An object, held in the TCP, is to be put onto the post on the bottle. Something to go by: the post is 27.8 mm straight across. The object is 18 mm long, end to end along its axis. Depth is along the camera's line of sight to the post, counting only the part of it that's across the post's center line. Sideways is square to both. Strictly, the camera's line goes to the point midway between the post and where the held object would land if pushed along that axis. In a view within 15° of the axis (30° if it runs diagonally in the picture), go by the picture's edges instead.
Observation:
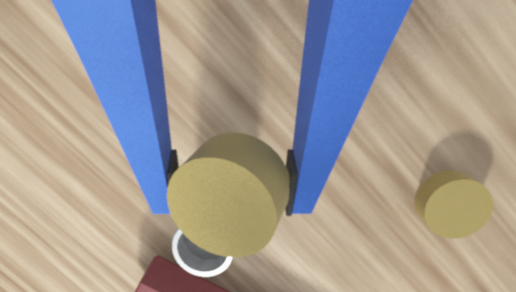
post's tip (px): (202, 249)
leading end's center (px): (239, 181)
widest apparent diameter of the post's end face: 61 px
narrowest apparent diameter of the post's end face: 53 px
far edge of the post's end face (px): (192, 273)
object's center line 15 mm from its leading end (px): (223, 205)
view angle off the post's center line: 29.6 deg
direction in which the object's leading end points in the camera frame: [0.33, -0.54, 0.77]

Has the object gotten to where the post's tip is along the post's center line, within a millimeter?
no
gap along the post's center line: 2.65 cm
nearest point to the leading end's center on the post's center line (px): (188, 282)
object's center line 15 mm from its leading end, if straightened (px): (234, 196)
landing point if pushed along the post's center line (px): (246, 161)

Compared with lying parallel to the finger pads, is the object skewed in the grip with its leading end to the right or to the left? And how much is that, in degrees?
right, 19.5 deg

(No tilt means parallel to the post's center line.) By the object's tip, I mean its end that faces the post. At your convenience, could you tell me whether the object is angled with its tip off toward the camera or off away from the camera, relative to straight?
Toward

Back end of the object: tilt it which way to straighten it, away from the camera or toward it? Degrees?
Toward the camera, 15.8°

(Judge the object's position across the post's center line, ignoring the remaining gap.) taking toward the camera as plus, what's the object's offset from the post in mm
+43.7 mm

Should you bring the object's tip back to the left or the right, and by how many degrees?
The left, 7.5°

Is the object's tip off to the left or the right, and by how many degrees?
The right, 7.5°
